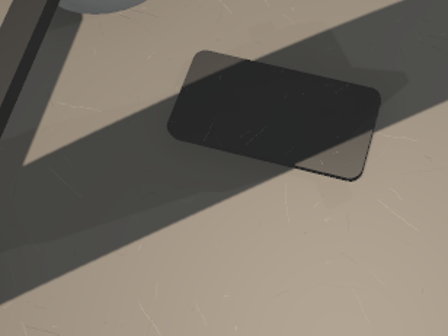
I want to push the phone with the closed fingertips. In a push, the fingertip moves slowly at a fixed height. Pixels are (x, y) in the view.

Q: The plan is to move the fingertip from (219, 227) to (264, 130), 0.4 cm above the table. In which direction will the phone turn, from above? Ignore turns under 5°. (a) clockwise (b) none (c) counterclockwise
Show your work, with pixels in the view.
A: In the view, it goes mostly up.
The center of mass is at (275, 113).
The push's line passes through the center of mass.
Pushing up, through the center of mass, slides it with almost no turn.
Answer: b
